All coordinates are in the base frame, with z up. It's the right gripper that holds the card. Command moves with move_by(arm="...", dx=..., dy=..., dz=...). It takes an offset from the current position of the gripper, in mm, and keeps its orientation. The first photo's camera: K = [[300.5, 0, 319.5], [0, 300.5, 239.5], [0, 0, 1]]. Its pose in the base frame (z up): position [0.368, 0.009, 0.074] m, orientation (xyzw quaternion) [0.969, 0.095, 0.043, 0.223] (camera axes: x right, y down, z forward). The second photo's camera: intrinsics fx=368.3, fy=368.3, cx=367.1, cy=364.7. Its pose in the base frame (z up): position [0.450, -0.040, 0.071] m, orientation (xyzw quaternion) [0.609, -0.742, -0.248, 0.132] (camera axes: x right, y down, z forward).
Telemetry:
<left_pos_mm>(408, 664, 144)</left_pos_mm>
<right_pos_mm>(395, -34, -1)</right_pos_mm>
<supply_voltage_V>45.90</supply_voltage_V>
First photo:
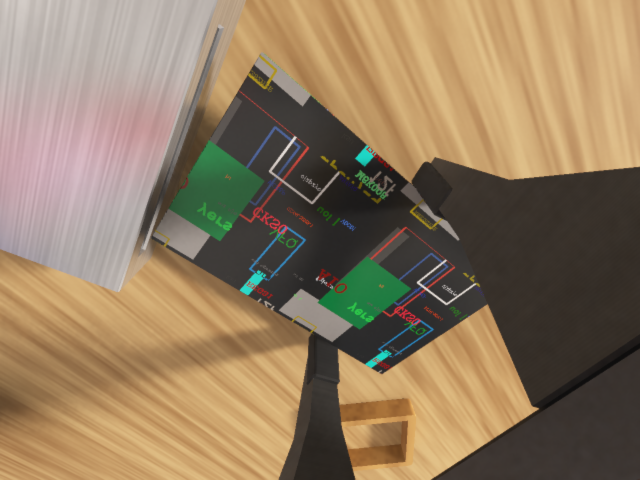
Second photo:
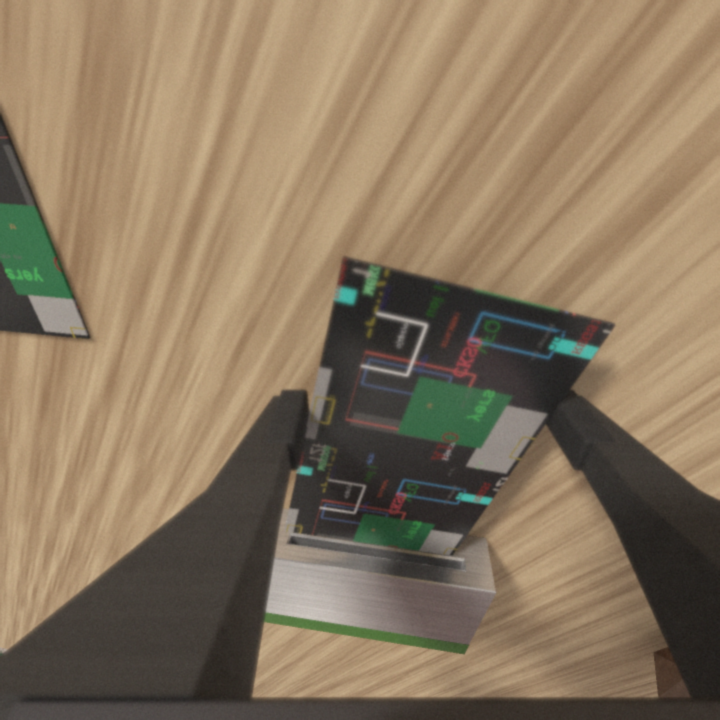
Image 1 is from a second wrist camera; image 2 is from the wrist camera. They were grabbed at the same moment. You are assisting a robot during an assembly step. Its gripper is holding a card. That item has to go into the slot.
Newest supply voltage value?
45.90 V
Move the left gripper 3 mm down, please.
move_by(arm="left", dx=0, dy=0, dz=-3)
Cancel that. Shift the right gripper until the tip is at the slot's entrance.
move_by(arm="right", dx=-5, dy=0, dz=0)
